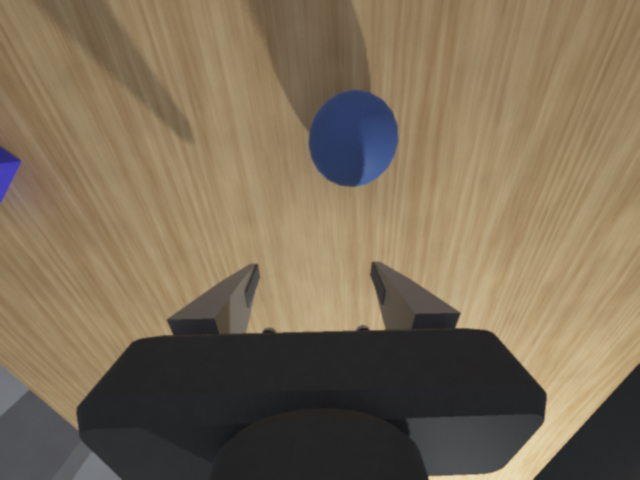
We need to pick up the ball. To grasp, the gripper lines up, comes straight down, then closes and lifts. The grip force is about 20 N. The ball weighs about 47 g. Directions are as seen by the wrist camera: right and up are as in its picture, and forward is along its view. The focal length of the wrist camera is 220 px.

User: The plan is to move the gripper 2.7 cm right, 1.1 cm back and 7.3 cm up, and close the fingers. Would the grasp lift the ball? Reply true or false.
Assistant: true

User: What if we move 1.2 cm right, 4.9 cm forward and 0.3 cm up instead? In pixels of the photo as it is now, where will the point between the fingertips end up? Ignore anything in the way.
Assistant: [329, 258]

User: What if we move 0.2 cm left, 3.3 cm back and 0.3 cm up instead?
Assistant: [309, 272]

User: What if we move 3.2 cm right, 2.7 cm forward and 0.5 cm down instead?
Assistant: [356, 270]

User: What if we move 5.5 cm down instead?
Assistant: [315, 351]

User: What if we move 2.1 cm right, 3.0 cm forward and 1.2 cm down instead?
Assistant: [342, 279]

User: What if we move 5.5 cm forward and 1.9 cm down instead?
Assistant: [316, 282]

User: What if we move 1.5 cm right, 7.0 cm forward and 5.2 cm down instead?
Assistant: [332, 312]

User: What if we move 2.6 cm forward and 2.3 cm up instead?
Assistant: [316, 235]
